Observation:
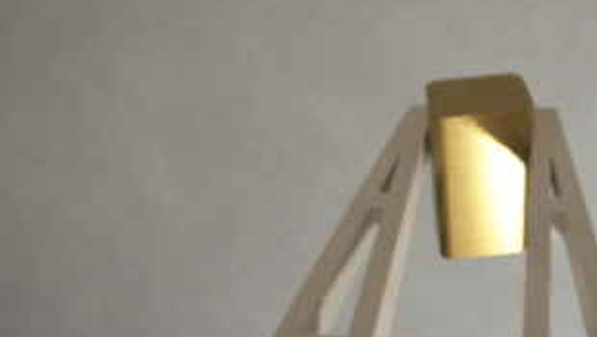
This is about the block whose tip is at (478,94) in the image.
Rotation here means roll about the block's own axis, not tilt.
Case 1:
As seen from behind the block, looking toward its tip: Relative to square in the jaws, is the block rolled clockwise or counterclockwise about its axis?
clockwise
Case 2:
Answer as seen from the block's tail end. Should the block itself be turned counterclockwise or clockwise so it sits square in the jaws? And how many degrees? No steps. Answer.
15° counterclockwise
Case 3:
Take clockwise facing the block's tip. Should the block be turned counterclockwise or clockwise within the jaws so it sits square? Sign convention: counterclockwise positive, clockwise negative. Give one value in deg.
-15
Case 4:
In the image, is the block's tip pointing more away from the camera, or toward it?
toward
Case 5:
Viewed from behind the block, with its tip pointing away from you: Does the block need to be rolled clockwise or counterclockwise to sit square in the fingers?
counterclockwise
